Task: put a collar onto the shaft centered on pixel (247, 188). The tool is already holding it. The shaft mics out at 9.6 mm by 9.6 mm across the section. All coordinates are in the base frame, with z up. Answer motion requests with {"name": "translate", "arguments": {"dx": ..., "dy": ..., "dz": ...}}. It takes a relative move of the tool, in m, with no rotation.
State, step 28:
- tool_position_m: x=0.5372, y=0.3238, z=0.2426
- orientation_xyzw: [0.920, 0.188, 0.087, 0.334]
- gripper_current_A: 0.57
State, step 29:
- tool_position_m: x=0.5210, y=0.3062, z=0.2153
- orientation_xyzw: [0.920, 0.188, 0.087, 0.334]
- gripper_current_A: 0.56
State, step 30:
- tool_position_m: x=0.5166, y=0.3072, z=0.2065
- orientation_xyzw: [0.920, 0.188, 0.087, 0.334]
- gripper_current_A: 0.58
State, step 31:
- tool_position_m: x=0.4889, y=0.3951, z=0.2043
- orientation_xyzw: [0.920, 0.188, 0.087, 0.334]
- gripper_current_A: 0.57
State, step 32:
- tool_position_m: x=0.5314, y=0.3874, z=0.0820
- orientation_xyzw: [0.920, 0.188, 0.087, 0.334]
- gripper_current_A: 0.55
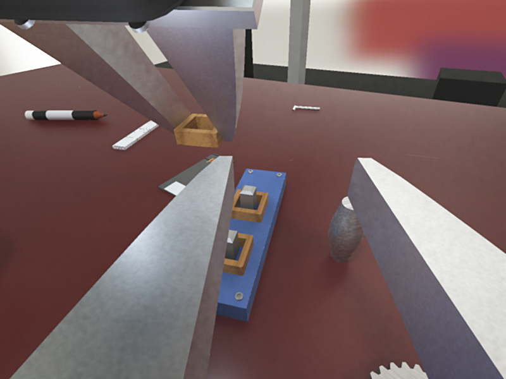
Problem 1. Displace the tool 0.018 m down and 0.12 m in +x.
{"name": "translate", "arguments": {"dx": 0.1200, "dy": 0.0000, "dz": -0.0180}}

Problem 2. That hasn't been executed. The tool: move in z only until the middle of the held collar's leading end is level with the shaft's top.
{"name": "translate", "arguments": {"dx": 0.0000, "dy": 0.0000, "dz": -0.0443}}

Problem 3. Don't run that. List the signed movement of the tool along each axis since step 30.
x=0.0148, y=0.0802, z=-0.1245
